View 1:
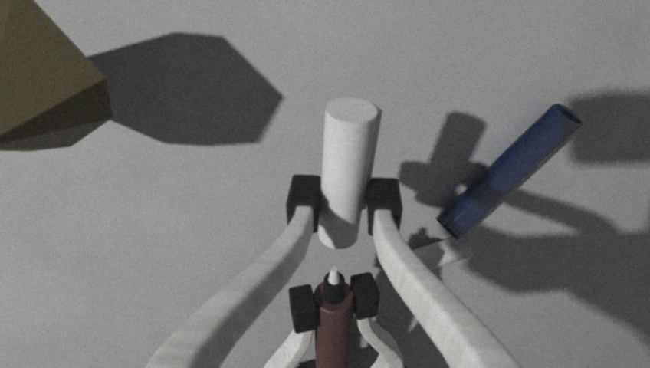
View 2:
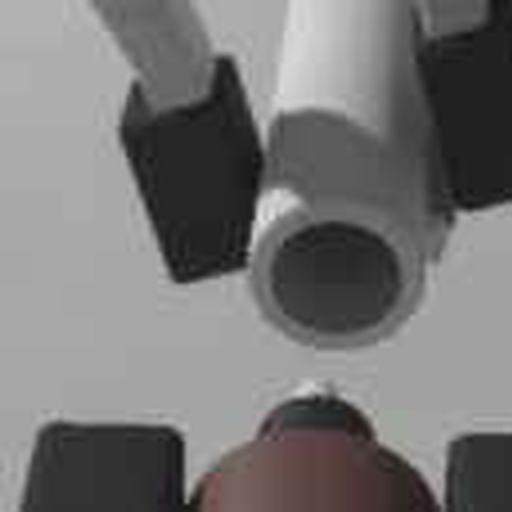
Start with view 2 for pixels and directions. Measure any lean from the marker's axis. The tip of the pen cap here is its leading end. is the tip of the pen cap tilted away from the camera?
yes
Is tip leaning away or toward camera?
away
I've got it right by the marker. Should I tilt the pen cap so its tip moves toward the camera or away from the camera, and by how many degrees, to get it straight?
Tip toward the camera, 2°
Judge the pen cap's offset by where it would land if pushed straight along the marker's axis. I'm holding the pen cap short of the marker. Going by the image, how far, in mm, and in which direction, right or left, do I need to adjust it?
1.2 mm, left
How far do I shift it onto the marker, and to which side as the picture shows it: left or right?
1.2 mm to the left
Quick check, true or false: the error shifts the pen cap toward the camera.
False
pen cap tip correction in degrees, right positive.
2
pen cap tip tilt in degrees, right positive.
-2
